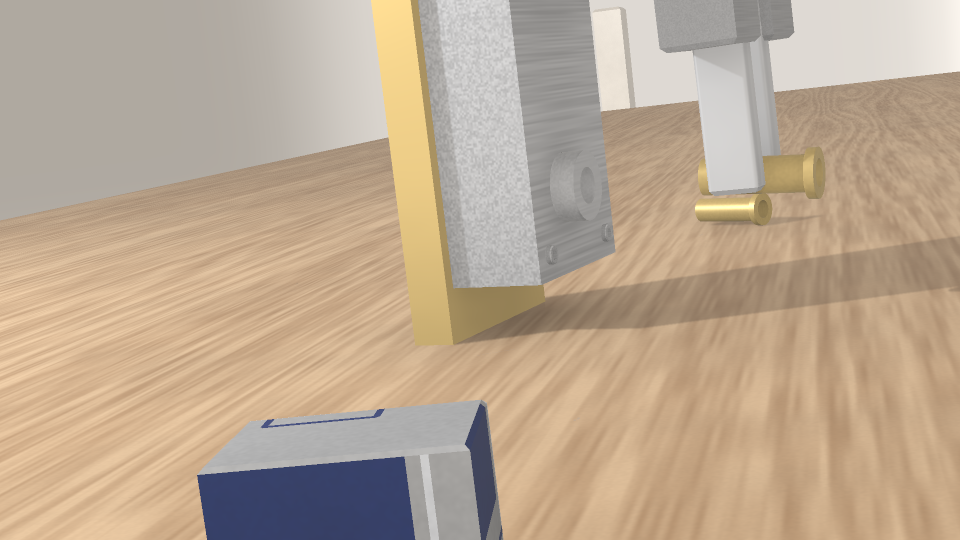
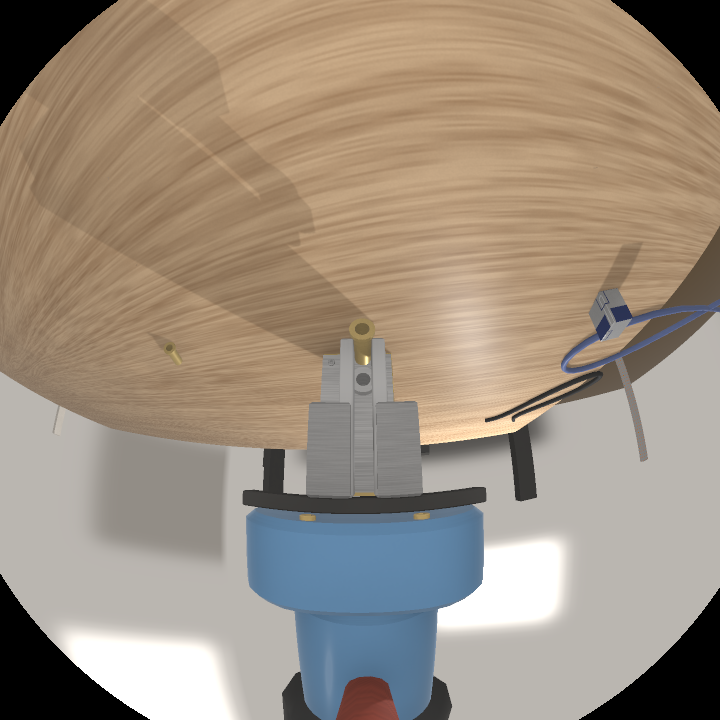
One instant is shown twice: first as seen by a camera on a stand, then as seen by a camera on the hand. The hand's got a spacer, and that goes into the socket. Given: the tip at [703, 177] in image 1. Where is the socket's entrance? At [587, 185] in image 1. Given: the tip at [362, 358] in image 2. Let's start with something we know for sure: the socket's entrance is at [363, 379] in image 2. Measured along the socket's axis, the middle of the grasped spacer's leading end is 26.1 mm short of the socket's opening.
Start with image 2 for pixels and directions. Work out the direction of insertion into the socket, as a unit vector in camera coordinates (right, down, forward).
[0.00, 0.48, 0.88]
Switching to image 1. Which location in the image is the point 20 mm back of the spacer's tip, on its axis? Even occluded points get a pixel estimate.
[800, 173]
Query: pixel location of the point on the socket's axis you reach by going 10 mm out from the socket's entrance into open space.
[631, 182]
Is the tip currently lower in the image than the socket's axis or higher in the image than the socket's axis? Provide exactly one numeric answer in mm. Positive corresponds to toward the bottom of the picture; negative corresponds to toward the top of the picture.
0.1
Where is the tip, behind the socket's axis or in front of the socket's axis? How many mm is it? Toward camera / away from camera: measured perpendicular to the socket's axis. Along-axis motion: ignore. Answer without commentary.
0.0 mm
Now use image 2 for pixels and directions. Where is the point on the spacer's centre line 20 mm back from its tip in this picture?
[362, 334]
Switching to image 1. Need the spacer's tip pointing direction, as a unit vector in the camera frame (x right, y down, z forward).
[-0.88, 0.00, 0.47]
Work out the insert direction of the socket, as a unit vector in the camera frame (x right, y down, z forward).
[-0.88, 0.04, 0.48]
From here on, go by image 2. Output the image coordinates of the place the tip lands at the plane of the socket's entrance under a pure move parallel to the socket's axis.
[363, 379]
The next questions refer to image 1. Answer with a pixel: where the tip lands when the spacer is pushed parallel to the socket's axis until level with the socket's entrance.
[587, 185]
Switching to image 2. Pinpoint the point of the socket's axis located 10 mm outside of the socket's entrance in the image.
[363, 372]
